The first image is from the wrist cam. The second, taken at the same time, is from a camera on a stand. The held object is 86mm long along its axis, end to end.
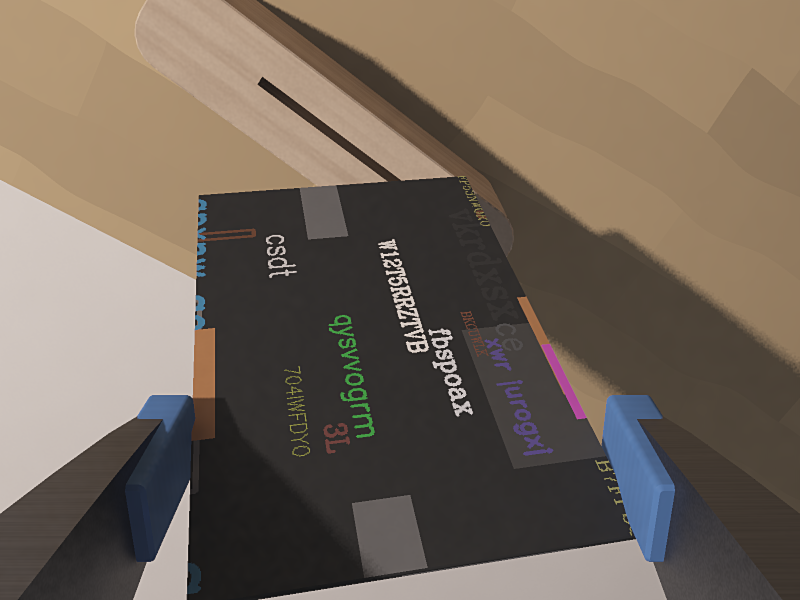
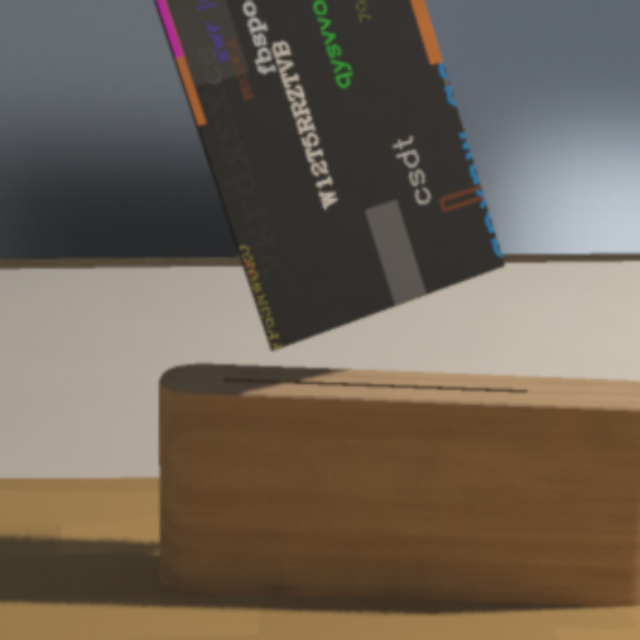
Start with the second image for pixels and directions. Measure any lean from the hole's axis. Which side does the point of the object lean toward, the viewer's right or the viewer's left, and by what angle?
The viewer's right, 19.6°
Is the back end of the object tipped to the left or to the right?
left
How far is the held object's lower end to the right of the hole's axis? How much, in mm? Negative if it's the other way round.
2.8
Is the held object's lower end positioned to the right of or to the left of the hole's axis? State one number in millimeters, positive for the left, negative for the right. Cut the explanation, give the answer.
-2.8
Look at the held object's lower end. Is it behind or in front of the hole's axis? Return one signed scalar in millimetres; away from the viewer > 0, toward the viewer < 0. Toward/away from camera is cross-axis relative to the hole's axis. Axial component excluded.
5.6
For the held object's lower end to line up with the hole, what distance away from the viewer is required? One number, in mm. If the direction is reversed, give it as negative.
-5.6
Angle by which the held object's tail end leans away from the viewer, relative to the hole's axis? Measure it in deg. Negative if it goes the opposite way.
8.5
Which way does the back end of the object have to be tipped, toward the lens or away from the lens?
Toward the lens
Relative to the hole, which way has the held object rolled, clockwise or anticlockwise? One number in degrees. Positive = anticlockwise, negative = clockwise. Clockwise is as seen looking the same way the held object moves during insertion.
37.1
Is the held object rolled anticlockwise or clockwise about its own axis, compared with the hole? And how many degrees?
37.1 deg anticlockwise
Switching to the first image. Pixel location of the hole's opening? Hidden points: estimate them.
(366, 159)
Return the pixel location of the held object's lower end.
(336, 186)
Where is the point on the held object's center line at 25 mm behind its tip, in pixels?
(353, 259)
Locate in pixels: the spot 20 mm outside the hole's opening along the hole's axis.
(361, 179)
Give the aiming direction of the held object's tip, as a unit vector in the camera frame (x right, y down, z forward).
[-0.19, -0.63, 0.75]
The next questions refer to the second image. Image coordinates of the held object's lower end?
(394, 306)
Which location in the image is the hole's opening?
(376, 385)
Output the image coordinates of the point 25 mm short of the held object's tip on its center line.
(352, 174)
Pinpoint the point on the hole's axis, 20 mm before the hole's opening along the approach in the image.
(380, 277)
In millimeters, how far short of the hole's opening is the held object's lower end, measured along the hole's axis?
13.5 mm
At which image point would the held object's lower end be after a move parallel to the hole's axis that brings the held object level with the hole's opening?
(391, 378)
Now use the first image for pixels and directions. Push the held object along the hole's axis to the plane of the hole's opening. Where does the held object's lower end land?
(340, 172)
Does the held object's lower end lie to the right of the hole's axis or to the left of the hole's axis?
Left
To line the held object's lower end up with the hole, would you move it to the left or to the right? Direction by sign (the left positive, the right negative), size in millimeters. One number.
-5.5
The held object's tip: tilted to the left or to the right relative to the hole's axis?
Left
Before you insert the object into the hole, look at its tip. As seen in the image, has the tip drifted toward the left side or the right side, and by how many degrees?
The left side, 10.8 degrees
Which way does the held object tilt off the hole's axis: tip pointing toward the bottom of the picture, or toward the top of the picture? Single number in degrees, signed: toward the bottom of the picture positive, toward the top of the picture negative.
-18.1
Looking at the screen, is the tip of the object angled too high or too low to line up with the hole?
Too high
